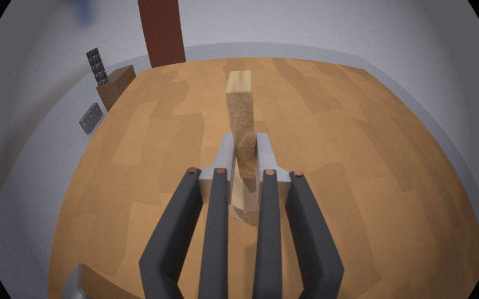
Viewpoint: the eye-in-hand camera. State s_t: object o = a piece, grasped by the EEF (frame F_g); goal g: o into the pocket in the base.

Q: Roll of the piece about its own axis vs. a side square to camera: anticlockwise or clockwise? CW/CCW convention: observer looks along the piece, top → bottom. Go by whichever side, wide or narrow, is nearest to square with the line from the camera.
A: Clockwise
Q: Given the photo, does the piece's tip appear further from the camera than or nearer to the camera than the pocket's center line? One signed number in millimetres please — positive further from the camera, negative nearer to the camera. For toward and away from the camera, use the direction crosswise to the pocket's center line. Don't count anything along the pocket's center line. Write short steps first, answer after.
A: Bottom at (248, 166), pocket at (250, 180)
Gap along the axis ≈ 16.9 mm
Pushed straight in, it lands at (247, 176)
Its miss has a component of 4.4 px further from the camera
Scale that way ≈ 0.85 px/mm
Offset = 4.4 / 0.85 = 5.2 mm
=> 5.2
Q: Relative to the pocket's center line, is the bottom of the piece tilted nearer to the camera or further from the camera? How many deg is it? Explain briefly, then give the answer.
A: If it were straight, the piece would be seen about 36° from end-on
It's seen about 33° from end-on
Its top leans 36 - 33 = 3° nearer to the camera, so its bottom points further from the camera
=> Further, 3°
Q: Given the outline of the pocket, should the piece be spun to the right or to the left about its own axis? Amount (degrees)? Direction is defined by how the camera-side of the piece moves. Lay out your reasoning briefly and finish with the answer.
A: Across its bottom, its midline runs from (241, 166) to (254, 166)
Matched to the pocket, that would run from (242, 169) to (253, 163)
So it's rolled about 28° to the left
=> Right, 28°
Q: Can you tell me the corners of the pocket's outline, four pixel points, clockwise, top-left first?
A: (238, 173), (250, 168), (263, 188), (250, 194)
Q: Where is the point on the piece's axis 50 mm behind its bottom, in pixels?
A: (244, 127)
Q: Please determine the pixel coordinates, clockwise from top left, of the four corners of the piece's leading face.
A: (242, 156), (254, 155), (254, 177), (241, 177)
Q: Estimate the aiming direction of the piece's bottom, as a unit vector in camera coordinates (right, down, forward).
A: [0.09, 0.63, 0.77]
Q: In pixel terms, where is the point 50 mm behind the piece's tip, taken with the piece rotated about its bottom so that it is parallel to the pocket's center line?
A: (250, 125)
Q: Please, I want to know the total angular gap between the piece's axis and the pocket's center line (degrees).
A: 5°
